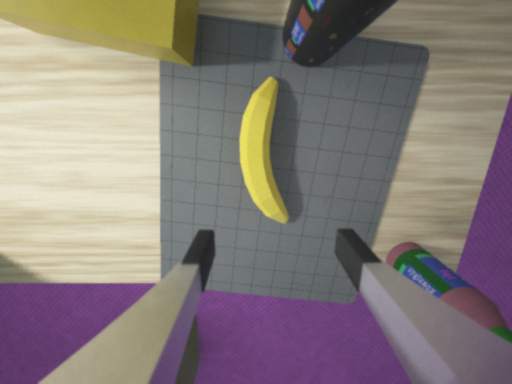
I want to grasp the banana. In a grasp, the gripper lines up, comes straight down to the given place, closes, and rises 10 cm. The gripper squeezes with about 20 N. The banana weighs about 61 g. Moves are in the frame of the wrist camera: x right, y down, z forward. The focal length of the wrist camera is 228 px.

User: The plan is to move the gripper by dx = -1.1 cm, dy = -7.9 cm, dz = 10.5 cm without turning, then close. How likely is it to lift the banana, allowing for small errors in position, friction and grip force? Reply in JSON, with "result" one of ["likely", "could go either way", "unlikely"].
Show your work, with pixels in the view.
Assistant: Open fingertips: (222, 142) and (288, 141)
Their height above the table: 0.6 cm
Way in: clear.
The fingers overlap it by 2.0 cm from their tips.
Width at the pads: 2.9 cm
Once gripped, the pads press on it head-on.
Weight: about 61 g
Center of mass: (261, 159), 1.9 cm horizontally from the middle of where it's gripped
The pads can hold that.
Answer: {"result": "likely"}

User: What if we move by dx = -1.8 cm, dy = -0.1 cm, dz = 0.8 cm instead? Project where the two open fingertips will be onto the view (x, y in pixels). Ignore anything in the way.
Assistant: (186, 237) and (299, 236)

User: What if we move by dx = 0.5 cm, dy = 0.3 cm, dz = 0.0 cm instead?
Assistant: (223, 246) and (343, 245)
